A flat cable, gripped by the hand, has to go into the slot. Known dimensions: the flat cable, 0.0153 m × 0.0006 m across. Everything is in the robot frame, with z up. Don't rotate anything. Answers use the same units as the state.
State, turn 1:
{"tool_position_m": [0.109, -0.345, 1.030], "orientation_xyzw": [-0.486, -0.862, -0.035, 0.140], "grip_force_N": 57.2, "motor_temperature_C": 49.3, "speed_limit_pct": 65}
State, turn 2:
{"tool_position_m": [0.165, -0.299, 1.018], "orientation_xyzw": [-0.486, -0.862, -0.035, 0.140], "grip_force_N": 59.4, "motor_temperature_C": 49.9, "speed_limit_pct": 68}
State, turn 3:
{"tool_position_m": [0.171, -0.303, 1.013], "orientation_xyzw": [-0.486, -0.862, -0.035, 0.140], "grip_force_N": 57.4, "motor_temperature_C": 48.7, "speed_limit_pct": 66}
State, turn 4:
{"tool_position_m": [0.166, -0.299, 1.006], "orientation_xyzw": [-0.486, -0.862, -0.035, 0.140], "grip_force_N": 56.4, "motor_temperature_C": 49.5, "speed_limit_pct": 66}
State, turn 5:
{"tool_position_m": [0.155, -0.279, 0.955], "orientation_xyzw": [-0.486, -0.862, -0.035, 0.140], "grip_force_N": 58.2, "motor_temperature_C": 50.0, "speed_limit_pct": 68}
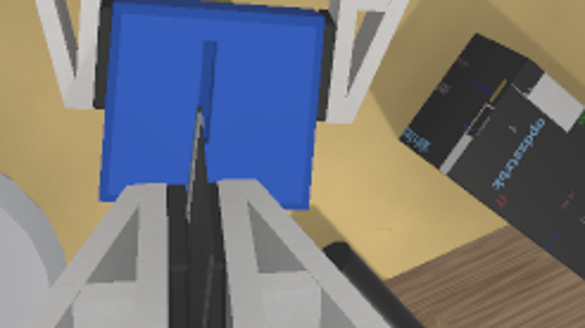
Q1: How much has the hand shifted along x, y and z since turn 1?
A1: [0.046, 0.066, -0.075]
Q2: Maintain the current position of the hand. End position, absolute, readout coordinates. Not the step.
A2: [0.155, -0.279, 0.955]
